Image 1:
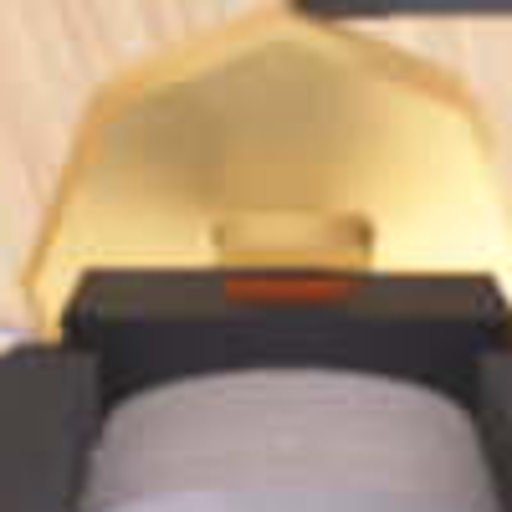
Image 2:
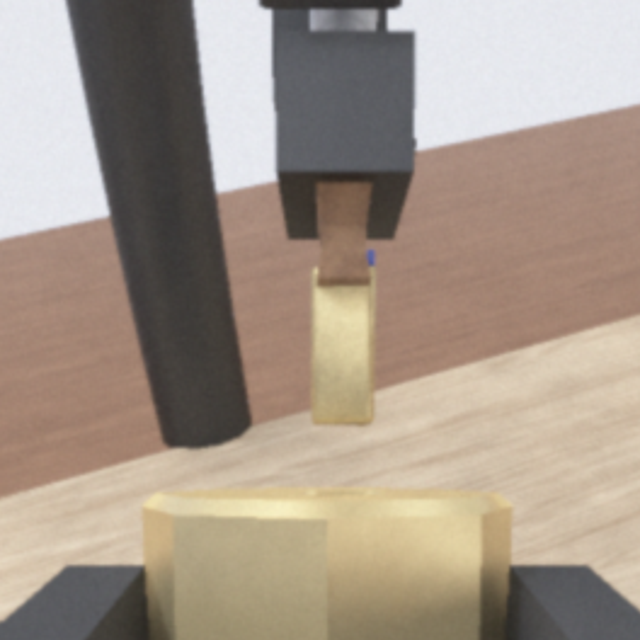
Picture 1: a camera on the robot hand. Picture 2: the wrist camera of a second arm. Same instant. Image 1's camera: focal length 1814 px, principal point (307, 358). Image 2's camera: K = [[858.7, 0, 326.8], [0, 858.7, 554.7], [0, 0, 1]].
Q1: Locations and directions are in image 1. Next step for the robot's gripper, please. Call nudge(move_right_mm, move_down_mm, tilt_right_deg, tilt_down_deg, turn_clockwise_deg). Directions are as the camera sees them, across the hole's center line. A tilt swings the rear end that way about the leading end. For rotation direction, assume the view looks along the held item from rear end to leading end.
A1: nudge(0.3, -0.1, 0, 0, 0)
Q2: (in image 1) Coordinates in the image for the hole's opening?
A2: (290, 267)
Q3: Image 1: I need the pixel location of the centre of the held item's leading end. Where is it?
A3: (289, 289)
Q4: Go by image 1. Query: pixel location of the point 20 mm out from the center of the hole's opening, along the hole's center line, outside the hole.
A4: (291, 305)
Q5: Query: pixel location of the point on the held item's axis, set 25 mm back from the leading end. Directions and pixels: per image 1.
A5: (289, 344)
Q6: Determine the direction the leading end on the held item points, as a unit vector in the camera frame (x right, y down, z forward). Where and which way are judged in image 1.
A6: [-0.01, -0.26, 0.97]
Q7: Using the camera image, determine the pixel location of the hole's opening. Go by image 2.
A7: (342, 492)
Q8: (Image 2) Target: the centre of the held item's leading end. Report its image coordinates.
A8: (342, 424)
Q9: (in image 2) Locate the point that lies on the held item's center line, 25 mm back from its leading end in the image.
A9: (342, 273)
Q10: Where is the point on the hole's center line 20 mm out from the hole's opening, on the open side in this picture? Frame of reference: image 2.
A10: (342, 375)
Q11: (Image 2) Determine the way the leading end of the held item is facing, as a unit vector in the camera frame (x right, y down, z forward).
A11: [0.00, 0.99, 0.11]
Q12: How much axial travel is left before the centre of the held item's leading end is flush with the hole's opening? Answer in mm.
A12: 11.8 mm
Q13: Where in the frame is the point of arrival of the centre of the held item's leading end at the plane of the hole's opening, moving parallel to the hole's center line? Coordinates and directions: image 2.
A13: (341, 492)
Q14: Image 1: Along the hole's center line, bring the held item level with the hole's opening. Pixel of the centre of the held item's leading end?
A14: (288, 267)
